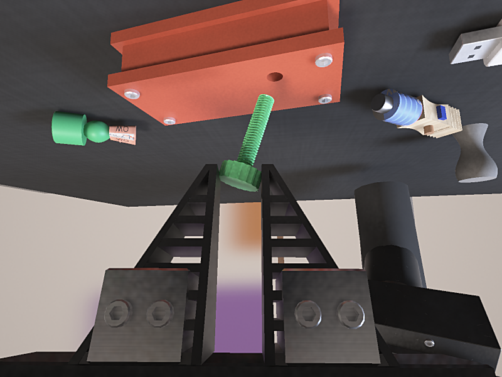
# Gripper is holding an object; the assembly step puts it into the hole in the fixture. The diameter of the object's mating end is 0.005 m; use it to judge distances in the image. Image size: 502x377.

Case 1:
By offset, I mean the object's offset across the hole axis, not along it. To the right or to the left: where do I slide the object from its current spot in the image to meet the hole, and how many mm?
To the right, 2.8 mm
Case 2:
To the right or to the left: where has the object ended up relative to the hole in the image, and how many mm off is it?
To the left, 2.8 mm
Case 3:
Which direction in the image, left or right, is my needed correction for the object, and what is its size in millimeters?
Right, 2.8 mm
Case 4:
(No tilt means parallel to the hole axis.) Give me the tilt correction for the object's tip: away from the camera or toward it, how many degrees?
Toward the camera, 4.4°
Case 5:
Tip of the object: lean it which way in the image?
Left
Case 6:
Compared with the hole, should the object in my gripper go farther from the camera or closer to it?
It should go farther from the camera.
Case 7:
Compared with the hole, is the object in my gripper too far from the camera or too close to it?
It's too close to the camera.
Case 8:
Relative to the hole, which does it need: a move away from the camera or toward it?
away
